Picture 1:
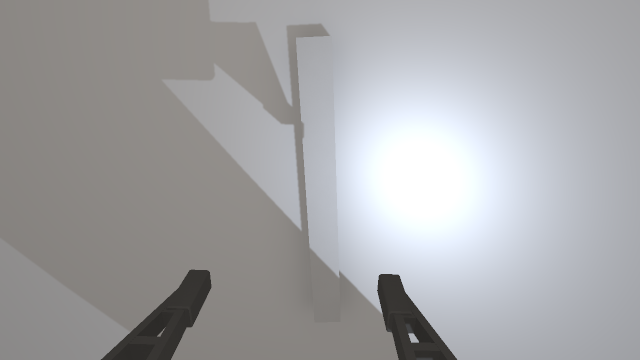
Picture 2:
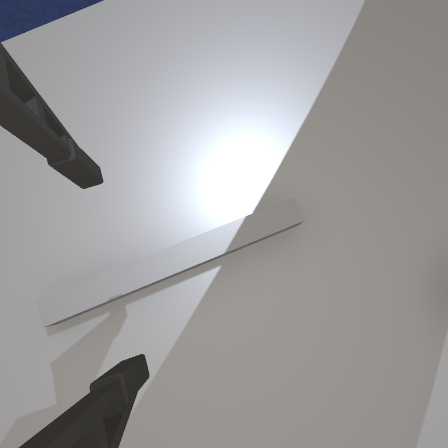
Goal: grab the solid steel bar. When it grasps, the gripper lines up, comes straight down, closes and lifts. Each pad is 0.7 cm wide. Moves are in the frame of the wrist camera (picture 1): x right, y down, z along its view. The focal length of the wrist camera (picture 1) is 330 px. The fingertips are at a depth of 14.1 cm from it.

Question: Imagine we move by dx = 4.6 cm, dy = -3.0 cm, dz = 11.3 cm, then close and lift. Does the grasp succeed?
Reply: No
